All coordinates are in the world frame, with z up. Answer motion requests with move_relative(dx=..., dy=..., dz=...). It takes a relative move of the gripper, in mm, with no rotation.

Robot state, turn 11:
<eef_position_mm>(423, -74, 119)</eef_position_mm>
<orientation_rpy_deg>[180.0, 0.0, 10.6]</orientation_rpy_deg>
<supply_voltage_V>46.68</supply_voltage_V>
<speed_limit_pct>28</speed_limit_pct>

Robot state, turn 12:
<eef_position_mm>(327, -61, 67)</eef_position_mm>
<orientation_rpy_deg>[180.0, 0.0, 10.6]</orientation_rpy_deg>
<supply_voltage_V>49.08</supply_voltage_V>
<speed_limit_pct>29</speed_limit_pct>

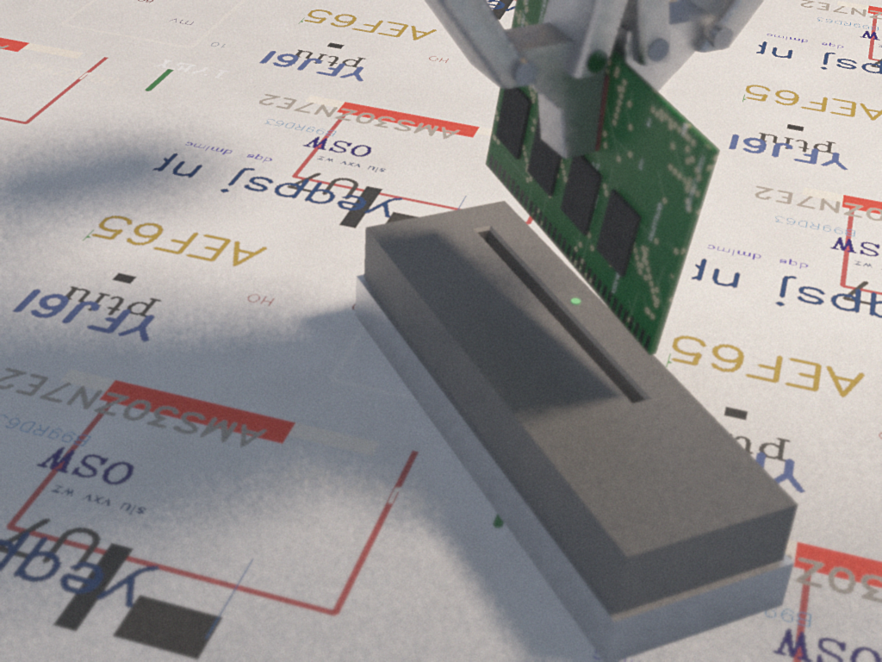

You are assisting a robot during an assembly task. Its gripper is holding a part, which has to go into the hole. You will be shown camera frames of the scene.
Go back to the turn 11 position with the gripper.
move_relative(dx=96, dy=-13, dz=52)
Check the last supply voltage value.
49.08 V
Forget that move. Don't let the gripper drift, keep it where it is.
move_relative(dx=0, dy=0, dz=0)
